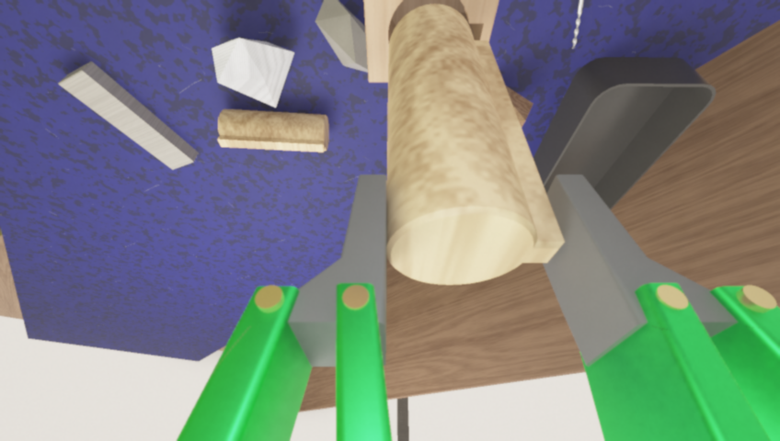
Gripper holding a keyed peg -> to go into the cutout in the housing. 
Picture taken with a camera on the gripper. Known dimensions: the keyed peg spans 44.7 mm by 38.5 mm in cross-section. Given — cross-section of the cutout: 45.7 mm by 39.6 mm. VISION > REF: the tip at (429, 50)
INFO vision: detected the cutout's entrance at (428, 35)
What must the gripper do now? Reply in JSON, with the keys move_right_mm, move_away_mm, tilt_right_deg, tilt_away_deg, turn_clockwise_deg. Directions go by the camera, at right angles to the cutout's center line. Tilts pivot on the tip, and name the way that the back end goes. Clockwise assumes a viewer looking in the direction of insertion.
{"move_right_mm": 0.2, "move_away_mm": -0.1, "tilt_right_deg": 0, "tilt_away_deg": 0, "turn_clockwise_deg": 0}
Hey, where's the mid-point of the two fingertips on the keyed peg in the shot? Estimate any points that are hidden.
(464, 205)
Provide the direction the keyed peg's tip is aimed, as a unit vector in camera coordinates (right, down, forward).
[0.00, -0.81, 0.59]
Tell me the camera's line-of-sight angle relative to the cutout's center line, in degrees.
24 degrees
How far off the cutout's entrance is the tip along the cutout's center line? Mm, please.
14 mm
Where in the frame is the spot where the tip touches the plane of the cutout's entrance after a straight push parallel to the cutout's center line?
(427, 36)
